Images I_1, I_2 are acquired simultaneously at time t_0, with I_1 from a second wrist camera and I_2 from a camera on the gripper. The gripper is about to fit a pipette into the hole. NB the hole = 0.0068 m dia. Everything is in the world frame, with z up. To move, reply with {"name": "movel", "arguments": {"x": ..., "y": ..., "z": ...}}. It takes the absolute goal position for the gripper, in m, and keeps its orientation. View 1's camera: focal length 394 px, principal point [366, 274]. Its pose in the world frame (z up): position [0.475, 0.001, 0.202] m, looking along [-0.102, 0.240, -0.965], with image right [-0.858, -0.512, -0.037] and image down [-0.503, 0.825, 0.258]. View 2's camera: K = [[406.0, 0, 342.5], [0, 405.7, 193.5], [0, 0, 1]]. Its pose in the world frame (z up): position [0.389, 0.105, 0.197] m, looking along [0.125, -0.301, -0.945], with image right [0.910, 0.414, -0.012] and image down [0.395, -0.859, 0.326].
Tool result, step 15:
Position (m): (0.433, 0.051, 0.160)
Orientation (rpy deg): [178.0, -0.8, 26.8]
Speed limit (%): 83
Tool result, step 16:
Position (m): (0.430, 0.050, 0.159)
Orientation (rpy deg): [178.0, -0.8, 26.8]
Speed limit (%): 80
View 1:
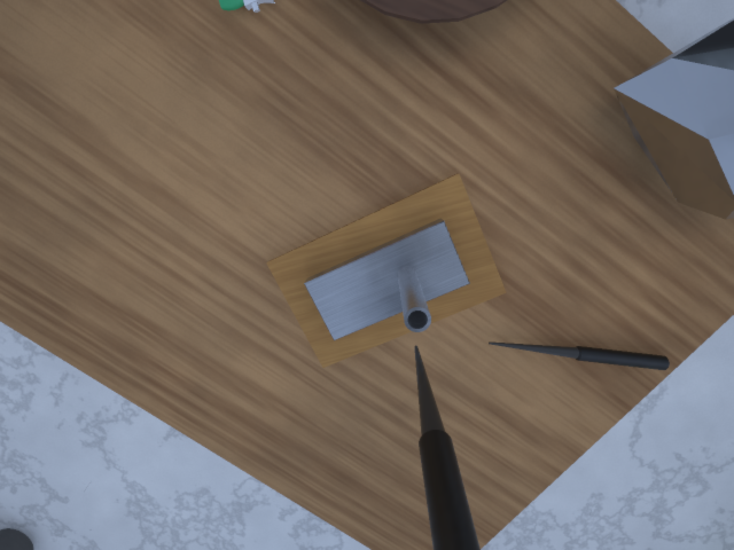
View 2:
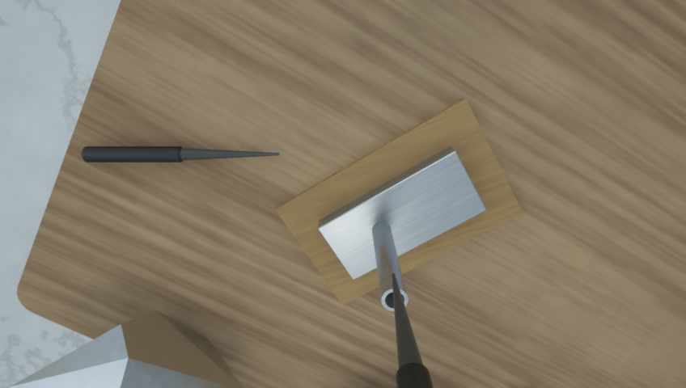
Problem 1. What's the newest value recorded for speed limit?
80%
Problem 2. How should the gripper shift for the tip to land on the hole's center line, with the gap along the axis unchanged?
{"name": "movel", "arguments": {"x": 0.435, "y": 0.041, "z": 0.159}}
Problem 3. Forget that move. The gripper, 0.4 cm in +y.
{"name": "movel", "arguments": {"x": 0.430, "y": 0.054, "z": 0.159}}
